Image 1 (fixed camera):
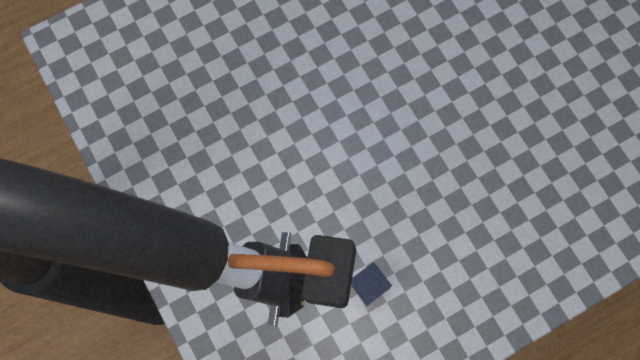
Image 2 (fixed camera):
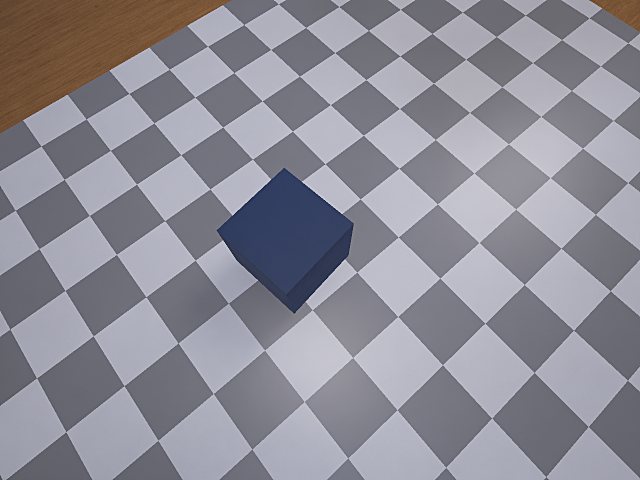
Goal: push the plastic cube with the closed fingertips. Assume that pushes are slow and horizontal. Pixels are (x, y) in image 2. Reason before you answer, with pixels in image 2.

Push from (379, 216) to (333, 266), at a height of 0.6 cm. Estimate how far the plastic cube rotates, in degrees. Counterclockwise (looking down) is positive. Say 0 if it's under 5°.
Center of mass: (289, 244)
Looking along the push, its line passes 1.9 cm left of the center of mass.
Pushing on the left turns it clockwise.
Answer: -34
